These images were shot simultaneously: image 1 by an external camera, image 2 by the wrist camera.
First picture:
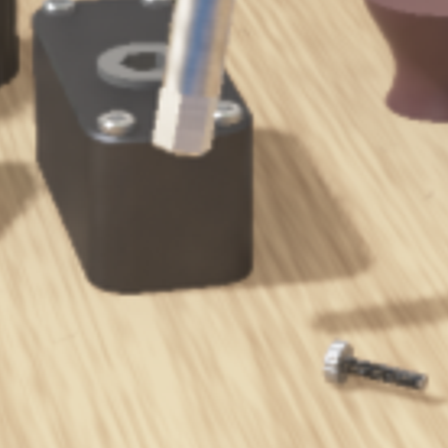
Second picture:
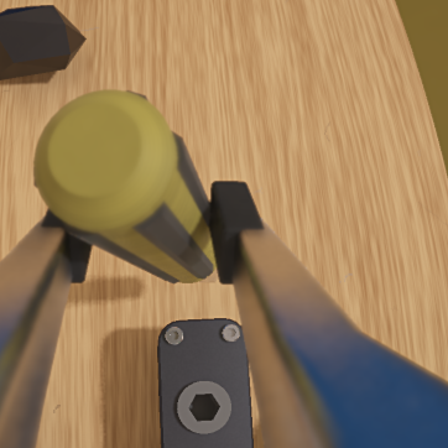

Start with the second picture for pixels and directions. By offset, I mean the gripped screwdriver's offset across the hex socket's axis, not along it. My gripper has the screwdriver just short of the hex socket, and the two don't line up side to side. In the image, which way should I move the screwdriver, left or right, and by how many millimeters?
Left, 2 mm
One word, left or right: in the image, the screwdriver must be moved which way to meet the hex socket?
left
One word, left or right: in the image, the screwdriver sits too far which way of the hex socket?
right
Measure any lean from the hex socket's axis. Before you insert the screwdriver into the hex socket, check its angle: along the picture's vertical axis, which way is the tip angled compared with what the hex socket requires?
Up
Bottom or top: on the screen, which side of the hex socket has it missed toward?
top
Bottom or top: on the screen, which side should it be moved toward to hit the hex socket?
bottom
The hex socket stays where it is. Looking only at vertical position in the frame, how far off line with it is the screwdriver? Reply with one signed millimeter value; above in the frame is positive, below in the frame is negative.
+45 mm
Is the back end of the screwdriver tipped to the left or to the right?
left
